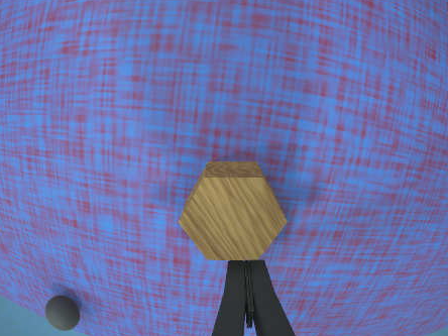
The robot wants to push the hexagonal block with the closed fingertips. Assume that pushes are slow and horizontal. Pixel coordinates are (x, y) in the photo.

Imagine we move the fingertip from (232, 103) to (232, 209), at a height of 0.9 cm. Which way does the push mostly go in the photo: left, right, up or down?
down

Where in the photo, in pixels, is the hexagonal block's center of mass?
(232, 210)

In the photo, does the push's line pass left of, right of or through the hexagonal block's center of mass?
Through it

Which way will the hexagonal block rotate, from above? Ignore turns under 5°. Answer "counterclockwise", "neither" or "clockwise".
neither
